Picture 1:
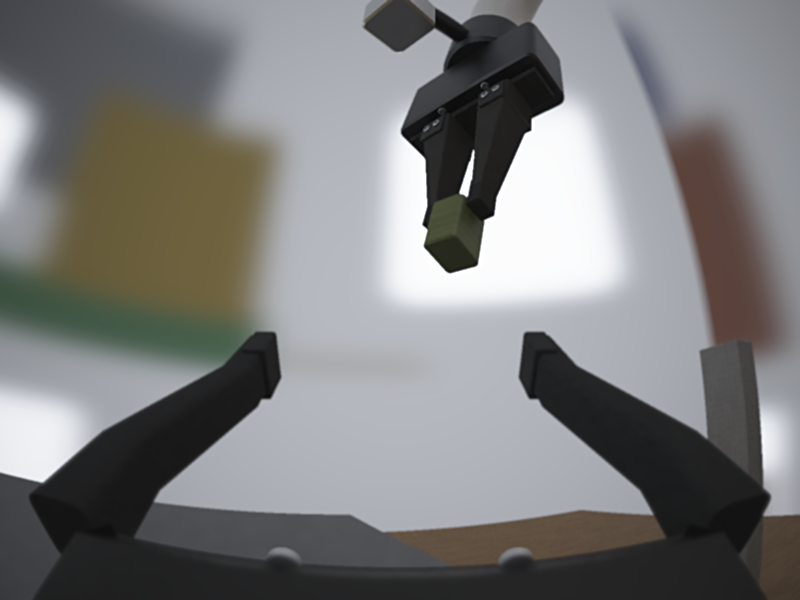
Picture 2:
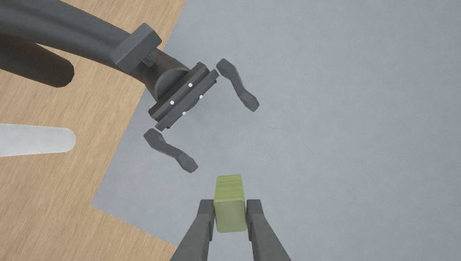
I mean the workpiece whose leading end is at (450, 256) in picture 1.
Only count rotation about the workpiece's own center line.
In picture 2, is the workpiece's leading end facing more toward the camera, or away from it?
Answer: away
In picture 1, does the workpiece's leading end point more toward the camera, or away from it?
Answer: toward
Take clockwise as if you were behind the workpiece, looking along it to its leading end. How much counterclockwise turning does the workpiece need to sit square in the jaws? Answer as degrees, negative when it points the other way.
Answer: -6
